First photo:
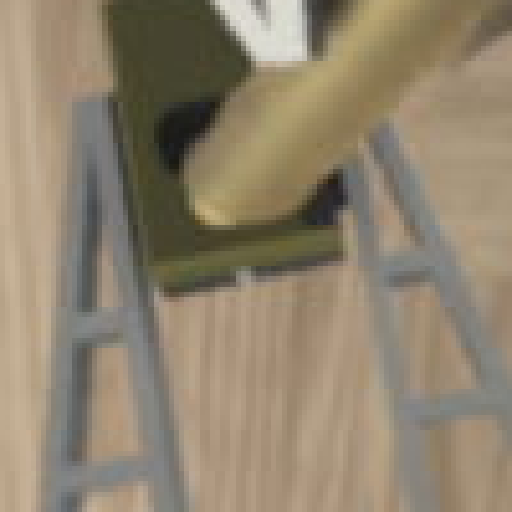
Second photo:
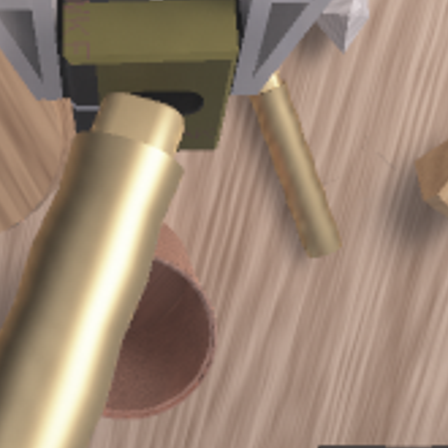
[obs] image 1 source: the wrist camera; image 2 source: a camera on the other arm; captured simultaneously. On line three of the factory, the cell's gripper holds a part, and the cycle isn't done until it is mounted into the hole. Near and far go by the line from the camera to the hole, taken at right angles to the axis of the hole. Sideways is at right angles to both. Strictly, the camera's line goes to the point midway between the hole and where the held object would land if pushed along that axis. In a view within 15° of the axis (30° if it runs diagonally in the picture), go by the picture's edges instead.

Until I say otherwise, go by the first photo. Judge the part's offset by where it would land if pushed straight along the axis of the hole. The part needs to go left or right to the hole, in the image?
Left

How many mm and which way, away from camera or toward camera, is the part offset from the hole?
8.7 mm toward the camera.

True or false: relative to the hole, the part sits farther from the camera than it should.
False

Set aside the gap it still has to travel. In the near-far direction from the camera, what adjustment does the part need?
Move it farther from the camera.

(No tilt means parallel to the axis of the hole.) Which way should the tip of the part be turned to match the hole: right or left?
Right
